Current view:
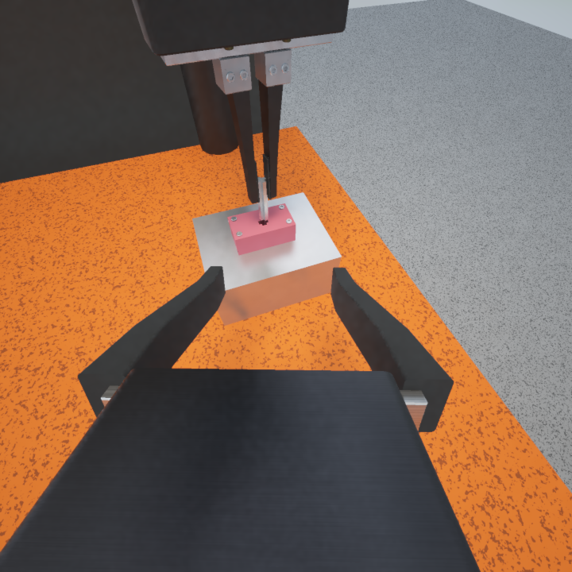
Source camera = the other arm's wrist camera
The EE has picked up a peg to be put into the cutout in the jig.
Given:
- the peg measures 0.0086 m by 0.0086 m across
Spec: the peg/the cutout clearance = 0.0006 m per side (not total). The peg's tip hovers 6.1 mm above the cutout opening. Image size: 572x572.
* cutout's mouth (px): (263, 221)
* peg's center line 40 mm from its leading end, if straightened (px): (260, 182)
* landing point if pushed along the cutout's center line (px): (264, 222)
